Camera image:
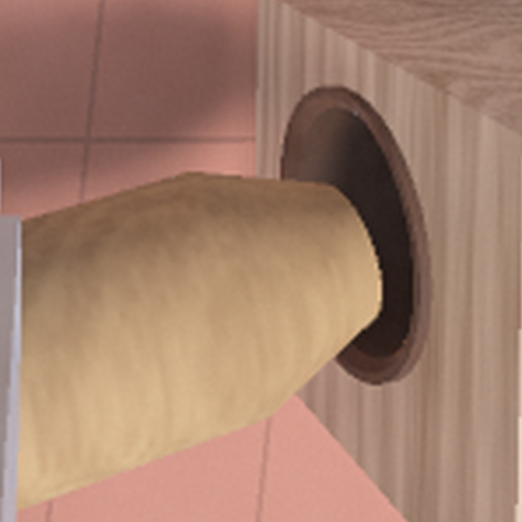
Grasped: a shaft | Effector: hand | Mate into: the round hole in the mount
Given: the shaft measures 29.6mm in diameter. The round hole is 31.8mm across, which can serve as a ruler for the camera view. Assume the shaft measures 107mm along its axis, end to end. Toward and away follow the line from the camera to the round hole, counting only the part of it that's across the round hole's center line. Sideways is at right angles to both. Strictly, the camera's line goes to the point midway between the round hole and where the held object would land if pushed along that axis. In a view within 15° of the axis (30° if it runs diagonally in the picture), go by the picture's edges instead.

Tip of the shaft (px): (343, 251)
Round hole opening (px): (343, 230)
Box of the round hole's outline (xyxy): [289, 108, 406, 359]
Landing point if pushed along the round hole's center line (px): (365, 248)
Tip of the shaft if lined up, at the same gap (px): (321, 233)
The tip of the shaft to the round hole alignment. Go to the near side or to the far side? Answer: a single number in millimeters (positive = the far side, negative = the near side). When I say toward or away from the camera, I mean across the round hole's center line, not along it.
+5.3
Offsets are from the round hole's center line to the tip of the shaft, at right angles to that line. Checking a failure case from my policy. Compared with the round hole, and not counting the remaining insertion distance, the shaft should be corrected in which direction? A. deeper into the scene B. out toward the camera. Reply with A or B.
A
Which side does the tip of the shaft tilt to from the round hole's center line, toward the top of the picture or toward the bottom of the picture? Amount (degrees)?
8° up
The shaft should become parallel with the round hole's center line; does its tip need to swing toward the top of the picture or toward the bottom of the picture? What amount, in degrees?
8° down
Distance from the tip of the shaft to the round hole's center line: 5.9 mm
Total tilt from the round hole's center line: 8°
